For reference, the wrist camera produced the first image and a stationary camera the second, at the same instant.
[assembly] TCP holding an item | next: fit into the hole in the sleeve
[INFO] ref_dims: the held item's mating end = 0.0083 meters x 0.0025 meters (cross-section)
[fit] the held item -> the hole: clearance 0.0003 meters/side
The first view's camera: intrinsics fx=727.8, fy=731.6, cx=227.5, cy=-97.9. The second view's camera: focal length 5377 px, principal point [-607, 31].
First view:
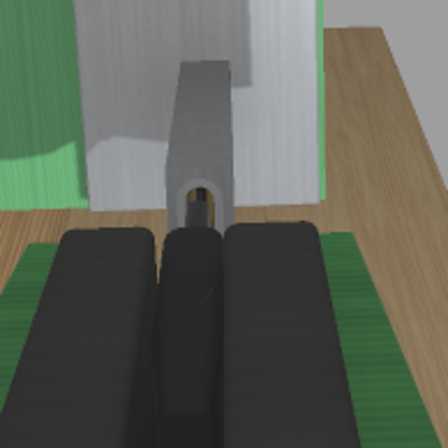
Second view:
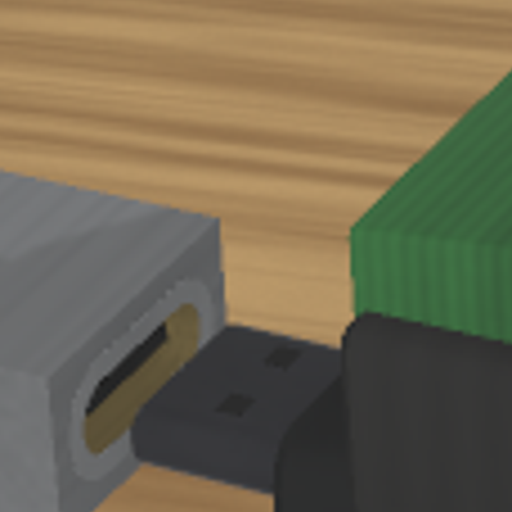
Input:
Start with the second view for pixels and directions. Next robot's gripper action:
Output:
It's lined up and straight, so guide it straight in.
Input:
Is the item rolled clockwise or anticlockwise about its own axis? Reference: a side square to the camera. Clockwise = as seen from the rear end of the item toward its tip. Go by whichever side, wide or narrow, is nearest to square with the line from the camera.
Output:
Anticlockwise
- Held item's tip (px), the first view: [198, 235]
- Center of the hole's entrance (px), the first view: [200, 224]
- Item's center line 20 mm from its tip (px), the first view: [189, 400]
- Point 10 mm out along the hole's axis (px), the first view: [197, 292]
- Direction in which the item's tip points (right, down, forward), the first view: [0.00, -0.18, 0.98]
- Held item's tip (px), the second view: [182, 391]
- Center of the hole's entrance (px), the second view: [141, 377]
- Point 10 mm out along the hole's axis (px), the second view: [381, 435]
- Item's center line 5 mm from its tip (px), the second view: [301, 419]
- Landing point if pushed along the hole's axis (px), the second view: [142, 381]
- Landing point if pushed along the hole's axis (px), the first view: [199, 225]
